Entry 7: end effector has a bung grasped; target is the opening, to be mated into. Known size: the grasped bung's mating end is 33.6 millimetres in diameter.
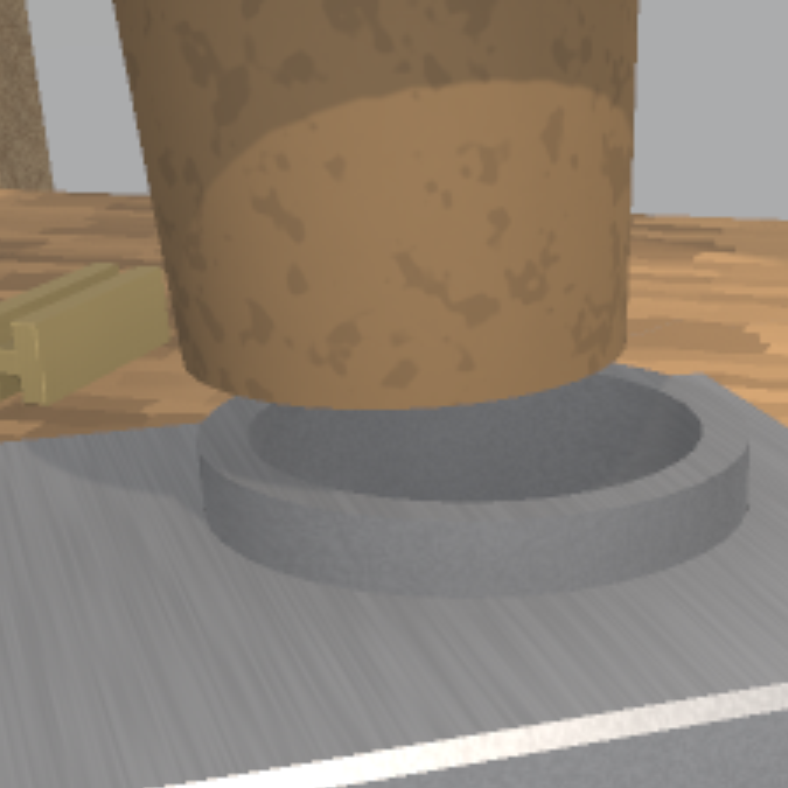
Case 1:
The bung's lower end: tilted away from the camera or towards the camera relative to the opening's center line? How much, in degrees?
0.0°

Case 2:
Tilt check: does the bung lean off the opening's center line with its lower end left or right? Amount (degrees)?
Right, 1.4°

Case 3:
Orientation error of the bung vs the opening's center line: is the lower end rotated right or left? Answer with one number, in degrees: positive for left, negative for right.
-1.4

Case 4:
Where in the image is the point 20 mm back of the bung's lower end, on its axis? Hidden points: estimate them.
[383, 37]

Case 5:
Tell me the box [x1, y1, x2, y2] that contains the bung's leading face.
[183, 292, 625, 409]

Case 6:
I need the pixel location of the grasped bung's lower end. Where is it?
[407, 344]

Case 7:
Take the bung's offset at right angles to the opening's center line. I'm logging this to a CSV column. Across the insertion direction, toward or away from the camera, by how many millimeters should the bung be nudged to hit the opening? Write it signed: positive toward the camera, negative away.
-3.4

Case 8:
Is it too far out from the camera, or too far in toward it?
Too far in toward the camera, 3.4 mm.

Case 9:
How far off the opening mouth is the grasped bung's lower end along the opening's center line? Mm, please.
7.0 mm

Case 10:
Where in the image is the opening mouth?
[476, 425]

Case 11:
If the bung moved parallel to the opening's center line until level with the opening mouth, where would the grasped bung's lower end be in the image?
[412, 440]

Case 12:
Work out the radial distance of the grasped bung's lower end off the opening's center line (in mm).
5.9 mm
